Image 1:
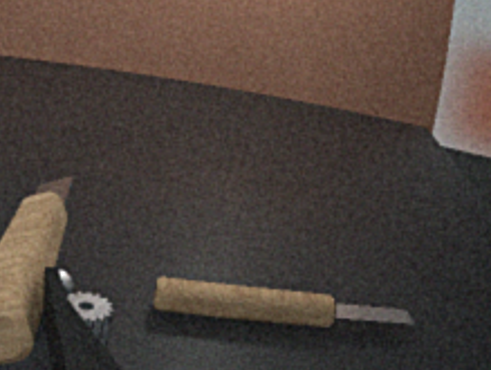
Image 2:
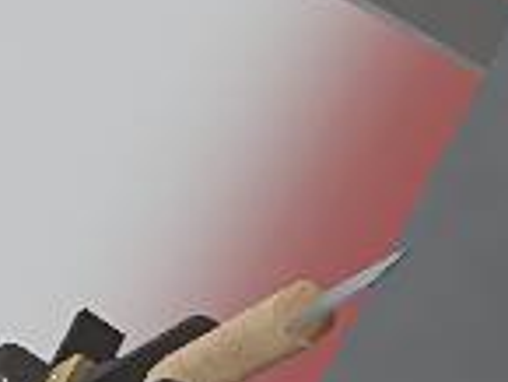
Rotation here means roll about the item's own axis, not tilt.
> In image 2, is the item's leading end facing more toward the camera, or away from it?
Toward
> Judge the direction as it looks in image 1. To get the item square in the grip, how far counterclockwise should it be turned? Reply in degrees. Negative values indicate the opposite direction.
-19
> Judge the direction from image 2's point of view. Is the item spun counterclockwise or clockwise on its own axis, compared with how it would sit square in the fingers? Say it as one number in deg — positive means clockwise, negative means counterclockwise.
+19
